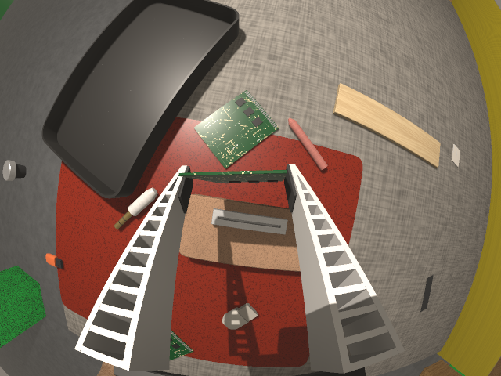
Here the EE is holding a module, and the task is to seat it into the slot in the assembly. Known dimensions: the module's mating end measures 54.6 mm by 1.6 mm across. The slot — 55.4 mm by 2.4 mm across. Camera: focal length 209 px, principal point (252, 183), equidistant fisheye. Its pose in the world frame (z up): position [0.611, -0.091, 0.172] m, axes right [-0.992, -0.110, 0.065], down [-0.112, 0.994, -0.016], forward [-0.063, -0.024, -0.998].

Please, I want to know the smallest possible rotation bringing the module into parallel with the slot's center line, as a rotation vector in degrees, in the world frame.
[0, -11, 0]
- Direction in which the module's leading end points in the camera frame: [0.12, 0.04, 0.99]
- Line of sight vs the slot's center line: 10.2 degrees
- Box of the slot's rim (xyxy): [218, 216, 281, 228]
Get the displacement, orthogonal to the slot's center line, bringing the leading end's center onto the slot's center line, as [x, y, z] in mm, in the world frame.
[-5.0, 35.4, 0.0]
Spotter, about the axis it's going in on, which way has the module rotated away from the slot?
Counterclockwise
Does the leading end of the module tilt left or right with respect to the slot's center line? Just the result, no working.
Right
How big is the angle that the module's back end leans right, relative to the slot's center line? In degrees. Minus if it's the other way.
-10.8
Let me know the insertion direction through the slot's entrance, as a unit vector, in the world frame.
[0.00, 0.00, -1.00]
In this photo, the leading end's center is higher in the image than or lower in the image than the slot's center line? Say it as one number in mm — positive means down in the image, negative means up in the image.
-35.7
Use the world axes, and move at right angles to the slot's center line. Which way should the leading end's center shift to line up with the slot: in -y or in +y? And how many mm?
+y, 35.4 mm
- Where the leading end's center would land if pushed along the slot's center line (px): (248, 181)
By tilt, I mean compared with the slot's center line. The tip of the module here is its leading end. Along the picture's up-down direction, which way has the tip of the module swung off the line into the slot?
Downward
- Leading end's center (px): (249, 181)
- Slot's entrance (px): (249, 222)
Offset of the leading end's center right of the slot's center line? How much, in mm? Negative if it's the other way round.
-1.1
